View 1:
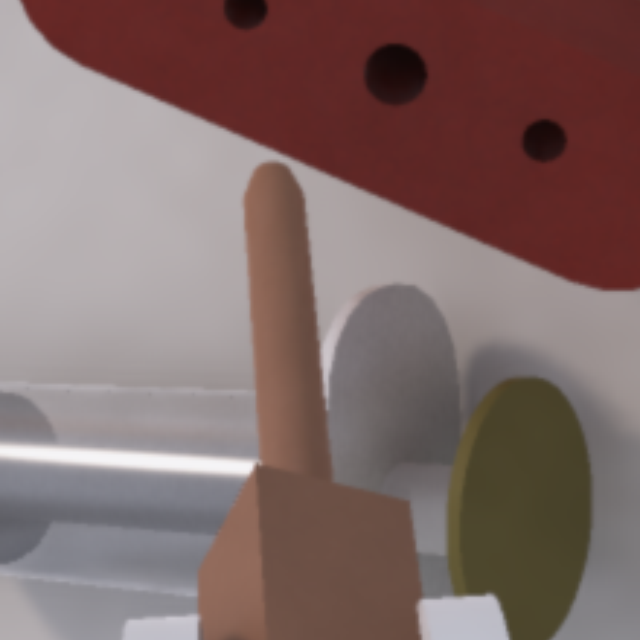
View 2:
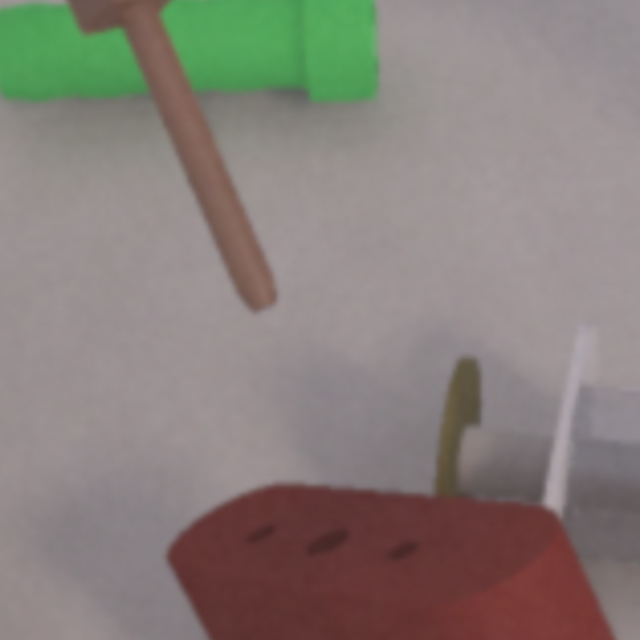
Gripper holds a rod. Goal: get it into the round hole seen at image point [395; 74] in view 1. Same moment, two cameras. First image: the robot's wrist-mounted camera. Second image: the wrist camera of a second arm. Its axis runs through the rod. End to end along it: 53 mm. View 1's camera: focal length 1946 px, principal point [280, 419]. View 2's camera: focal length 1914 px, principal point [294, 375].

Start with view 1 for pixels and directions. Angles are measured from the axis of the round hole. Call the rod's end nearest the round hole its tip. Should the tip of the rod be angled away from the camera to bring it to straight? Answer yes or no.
yes
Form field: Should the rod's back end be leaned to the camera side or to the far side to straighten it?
The back end should be leaned 14° to the camera side.
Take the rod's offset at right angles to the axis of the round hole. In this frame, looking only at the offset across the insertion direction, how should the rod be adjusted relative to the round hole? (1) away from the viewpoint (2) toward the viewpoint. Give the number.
2
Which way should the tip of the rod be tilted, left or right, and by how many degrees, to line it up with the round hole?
Right, 16 degrees
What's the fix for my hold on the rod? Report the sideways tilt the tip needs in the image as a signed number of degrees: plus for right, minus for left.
16°
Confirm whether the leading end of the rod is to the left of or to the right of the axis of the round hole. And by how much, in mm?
left, 6.0 mm
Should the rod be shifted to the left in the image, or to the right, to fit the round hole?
It should be shifted to the right.
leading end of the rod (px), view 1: [272, 178]
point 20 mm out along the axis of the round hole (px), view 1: [373, 144]
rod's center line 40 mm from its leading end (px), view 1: [307, 601]
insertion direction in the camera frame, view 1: [0.13, -0.42, 0.90]
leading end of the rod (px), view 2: [264, 307]
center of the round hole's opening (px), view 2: [327, 542]
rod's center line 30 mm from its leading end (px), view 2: [153, 49]
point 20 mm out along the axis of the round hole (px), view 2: [249, 387]
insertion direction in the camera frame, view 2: [0.43, 0.86, 0.28]
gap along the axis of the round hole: 28.1 mm
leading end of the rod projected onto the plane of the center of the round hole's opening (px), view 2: [376, 532]
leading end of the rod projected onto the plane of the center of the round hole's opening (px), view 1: [317, 75]
